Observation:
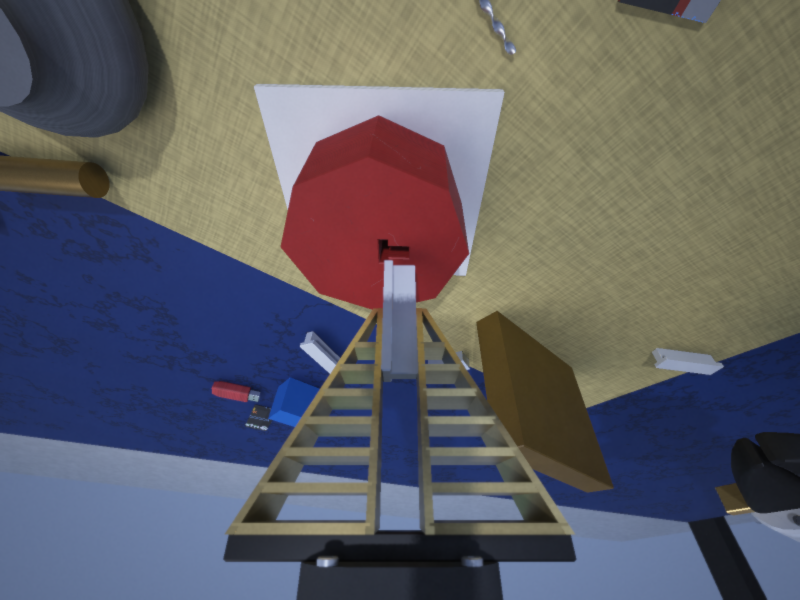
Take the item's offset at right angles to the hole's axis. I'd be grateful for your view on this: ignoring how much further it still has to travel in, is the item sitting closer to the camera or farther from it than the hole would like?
farther
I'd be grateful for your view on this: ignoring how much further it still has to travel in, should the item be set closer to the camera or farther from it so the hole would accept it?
closer
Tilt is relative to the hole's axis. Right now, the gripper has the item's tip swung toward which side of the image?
Left
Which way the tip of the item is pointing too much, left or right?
It points too much to the left.
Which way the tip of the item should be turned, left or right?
It should be turned to the right.
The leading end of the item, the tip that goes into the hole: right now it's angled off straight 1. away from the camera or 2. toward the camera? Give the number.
2
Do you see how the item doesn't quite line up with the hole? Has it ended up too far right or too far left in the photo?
It's ended up too far right.
